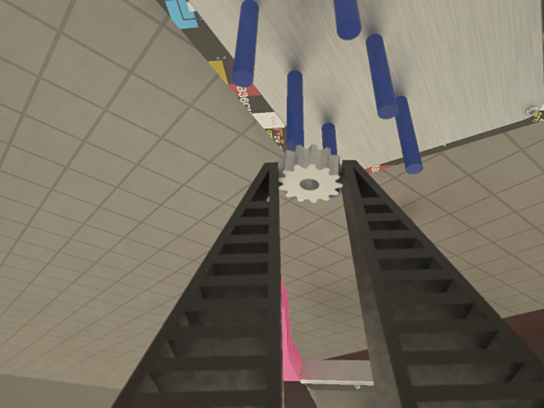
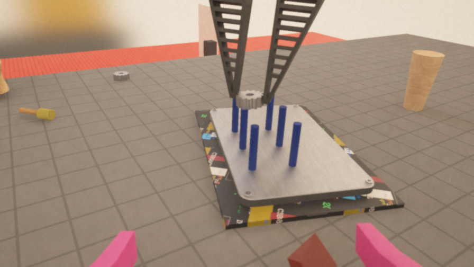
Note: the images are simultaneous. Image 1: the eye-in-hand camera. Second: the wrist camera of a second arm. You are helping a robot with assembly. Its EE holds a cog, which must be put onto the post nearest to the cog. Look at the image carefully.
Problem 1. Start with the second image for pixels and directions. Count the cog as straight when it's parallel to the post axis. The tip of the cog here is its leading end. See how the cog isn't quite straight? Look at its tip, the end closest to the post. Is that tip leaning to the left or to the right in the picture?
Right
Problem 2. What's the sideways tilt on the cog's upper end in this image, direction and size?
Left, 5°
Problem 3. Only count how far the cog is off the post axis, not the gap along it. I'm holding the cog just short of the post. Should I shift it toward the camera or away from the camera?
I should shift it away from the camera.
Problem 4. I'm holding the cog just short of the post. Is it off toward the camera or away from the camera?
It's off toward the camera.
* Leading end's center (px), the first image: [310, 165]
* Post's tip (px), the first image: [295, 145]
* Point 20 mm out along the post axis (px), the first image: [295, 193]
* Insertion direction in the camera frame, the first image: [0.02, -0.83, 0.56]
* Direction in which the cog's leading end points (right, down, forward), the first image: [0.10, -0.82, 0.56]
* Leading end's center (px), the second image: [250, 104]
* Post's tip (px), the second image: [244, 108]
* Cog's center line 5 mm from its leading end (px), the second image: [250, 98]
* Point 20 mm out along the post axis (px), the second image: [245, 84]
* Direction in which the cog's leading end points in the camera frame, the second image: [0.05, 0.90, 0.43]
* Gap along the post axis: 5.4 mm
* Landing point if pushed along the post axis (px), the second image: [249, 111]
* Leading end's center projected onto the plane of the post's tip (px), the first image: [310, 152]
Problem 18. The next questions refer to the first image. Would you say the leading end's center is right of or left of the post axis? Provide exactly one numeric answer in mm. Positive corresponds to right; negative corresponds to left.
5.2
